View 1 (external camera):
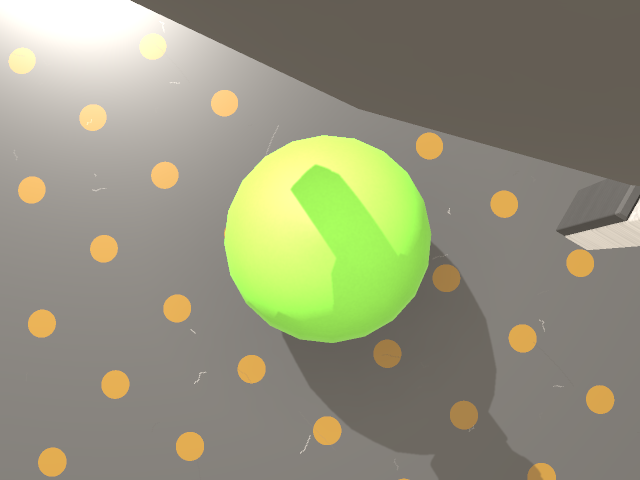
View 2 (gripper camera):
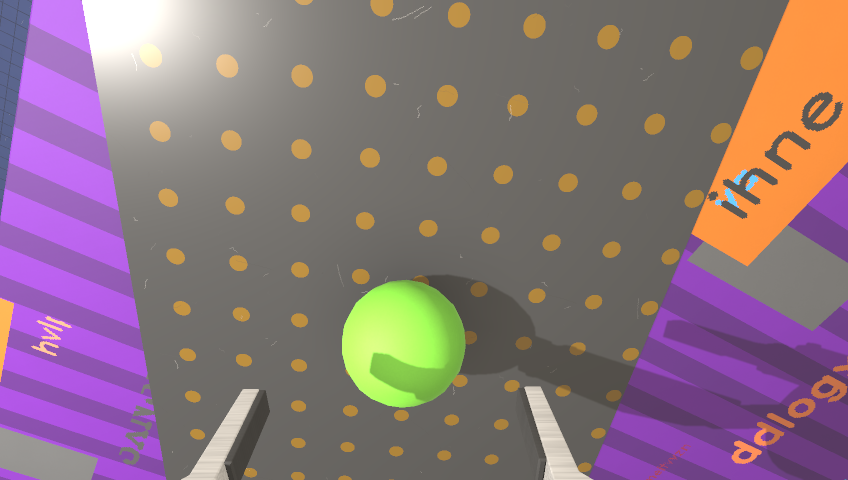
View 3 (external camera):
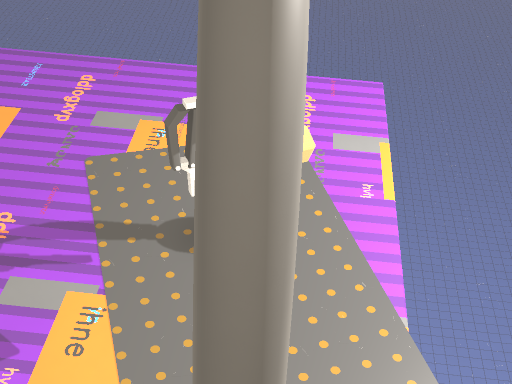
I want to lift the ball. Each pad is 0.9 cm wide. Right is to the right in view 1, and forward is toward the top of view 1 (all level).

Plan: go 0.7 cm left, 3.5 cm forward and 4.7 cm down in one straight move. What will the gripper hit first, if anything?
Nothing
